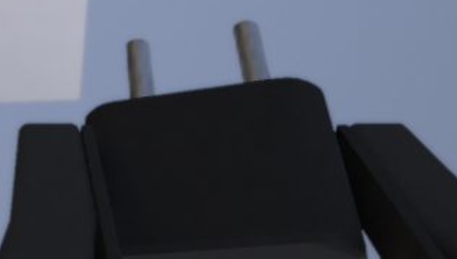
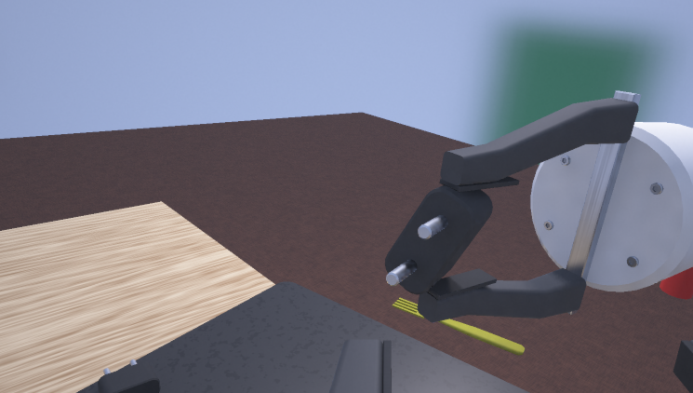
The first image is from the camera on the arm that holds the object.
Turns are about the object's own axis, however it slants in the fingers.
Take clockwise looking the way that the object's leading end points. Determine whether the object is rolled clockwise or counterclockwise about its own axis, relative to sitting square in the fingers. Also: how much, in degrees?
counterclockwise, 22.6 degrees
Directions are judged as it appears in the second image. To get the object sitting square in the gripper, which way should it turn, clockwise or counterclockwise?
counterclockwise
